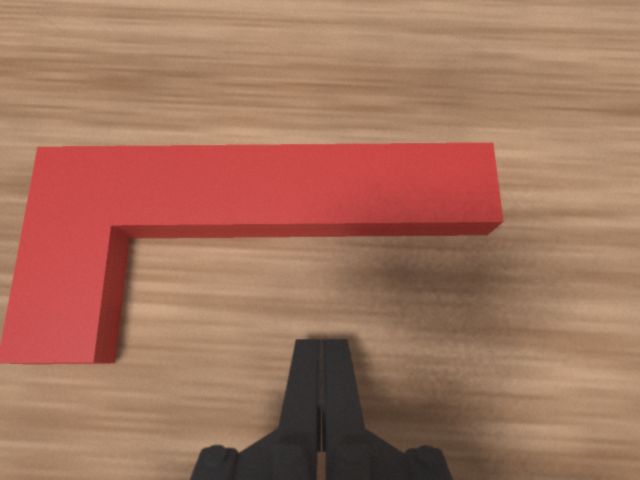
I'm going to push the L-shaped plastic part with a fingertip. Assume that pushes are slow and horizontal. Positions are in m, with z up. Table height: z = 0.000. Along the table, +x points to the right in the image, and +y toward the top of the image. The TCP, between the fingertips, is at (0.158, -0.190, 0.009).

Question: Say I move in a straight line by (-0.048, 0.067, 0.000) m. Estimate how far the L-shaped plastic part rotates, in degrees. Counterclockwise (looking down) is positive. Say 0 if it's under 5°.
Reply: 0

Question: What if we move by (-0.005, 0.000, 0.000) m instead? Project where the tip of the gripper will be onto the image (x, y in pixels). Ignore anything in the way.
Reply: (305, 361)

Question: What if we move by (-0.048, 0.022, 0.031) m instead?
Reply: (130, 269)

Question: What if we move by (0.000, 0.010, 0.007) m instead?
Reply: (321, 326)
